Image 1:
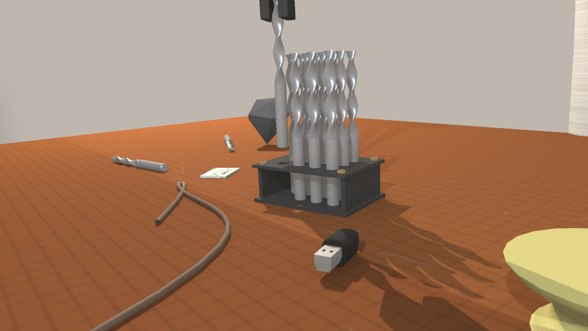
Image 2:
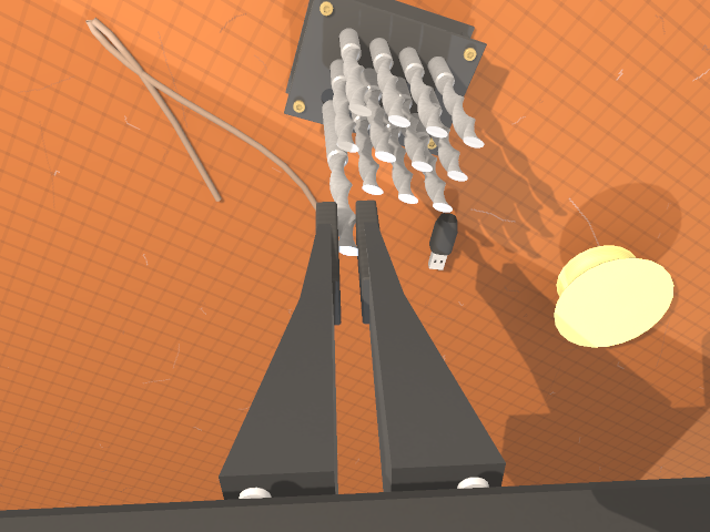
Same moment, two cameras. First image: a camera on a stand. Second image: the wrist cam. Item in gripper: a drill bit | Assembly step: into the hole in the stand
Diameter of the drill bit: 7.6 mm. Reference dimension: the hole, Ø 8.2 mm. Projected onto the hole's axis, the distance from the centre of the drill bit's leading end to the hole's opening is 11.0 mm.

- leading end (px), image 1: [282, 147]
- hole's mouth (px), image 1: [283, 163]
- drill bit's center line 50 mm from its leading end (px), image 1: [279, 71]
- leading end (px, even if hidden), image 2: [331, 107]
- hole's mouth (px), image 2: [330, 97]
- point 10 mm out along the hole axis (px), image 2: [331, 107]
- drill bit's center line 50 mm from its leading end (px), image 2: [339, 170]
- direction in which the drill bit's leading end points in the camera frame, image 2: [-0.08, -0.64, 0.76]
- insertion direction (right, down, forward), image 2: [-0.06, -0.61, 0.79]
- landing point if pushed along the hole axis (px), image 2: [330, 97]
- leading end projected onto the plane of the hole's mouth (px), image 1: [283, 163]
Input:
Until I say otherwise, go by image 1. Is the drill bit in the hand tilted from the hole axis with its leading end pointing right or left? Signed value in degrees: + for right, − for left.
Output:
-1
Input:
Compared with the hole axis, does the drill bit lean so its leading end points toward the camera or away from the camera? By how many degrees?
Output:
away, 3°
